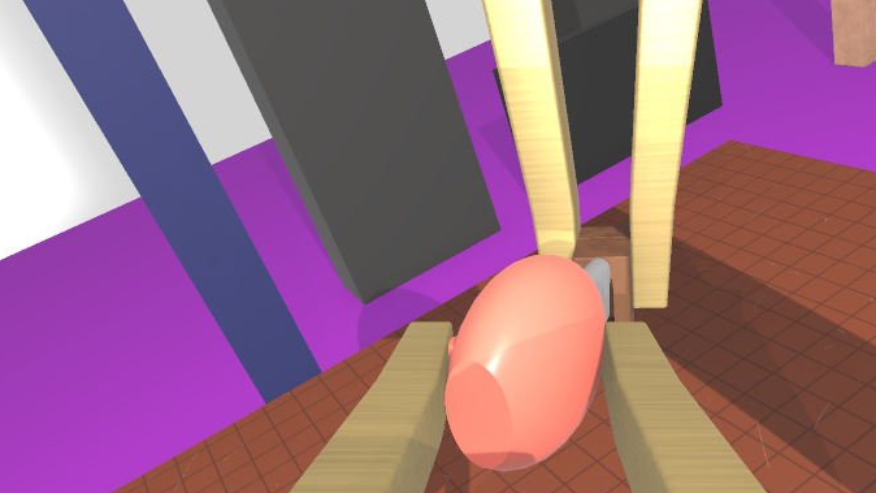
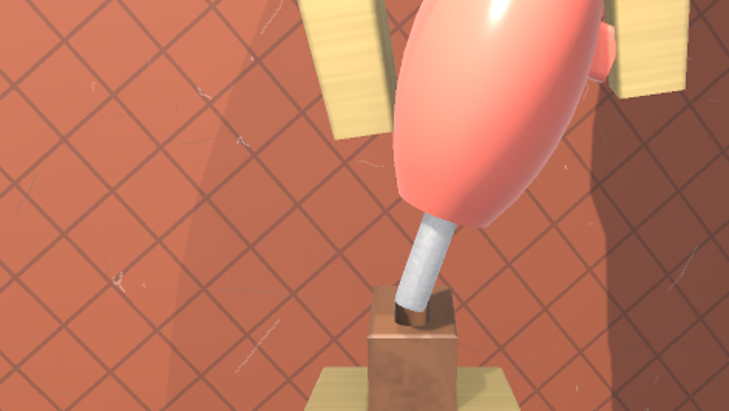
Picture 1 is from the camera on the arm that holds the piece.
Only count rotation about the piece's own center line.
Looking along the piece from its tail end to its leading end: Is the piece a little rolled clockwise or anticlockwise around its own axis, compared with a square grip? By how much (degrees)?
anticlockwise, 3 degrees
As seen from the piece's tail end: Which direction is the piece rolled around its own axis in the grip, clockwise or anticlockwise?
anticlockwise
